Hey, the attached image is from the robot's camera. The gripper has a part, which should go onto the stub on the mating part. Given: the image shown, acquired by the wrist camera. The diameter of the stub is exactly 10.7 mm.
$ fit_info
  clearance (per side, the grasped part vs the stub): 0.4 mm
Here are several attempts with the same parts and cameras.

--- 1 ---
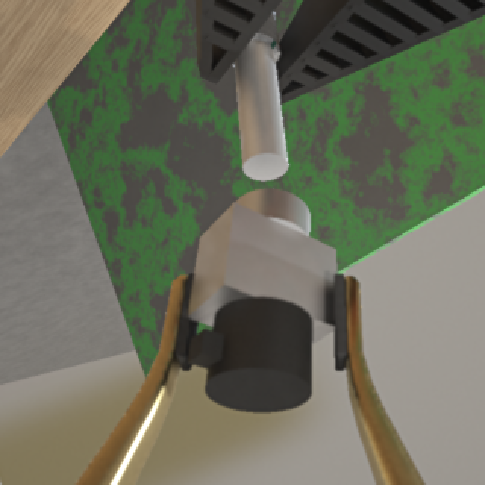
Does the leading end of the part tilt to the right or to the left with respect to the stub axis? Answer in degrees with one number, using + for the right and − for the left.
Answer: 8
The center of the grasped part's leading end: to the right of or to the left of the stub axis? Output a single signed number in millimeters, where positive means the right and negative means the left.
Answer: 0.1

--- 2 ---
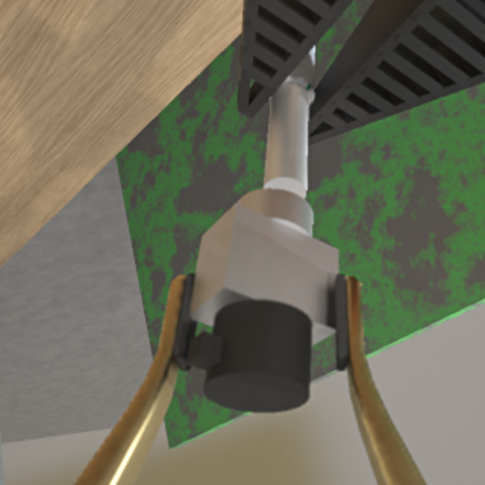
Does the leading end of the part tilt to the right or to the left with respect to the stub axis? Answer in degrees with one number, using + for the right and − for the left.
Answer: 1
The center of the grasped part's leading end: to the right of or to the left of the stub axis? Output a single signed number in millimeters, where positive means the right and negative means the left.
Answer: -2.2

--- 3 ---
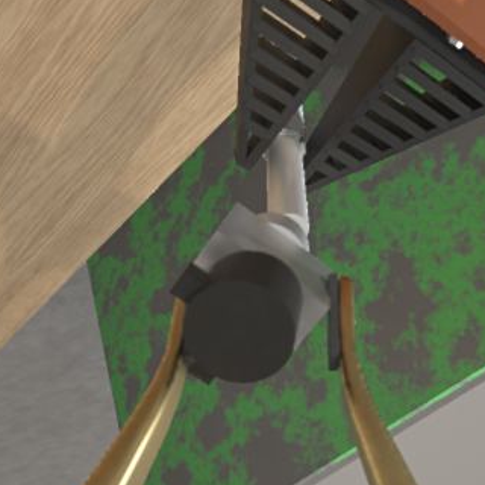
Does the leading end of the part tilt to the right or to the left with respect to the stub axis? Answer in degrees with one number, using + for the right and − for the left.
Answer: 8
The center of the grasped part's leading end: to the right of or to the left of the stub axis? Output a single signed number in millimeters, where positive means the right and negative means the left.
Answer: -4.3

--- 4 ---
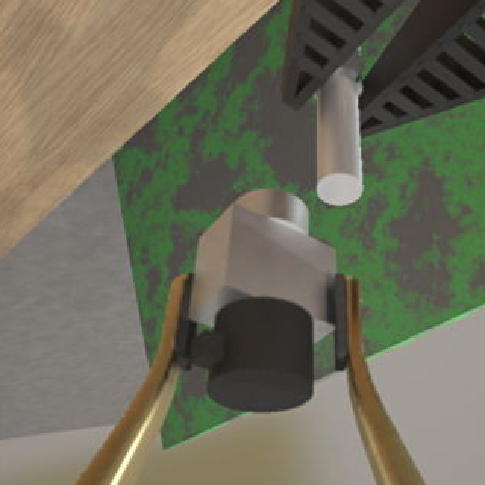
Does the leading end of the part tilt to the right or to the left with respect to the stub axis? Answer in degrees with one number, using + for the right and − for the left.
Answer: -1
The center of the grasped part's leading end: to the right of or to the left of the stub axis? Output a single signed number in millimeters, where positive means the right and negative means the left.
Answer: -16.0
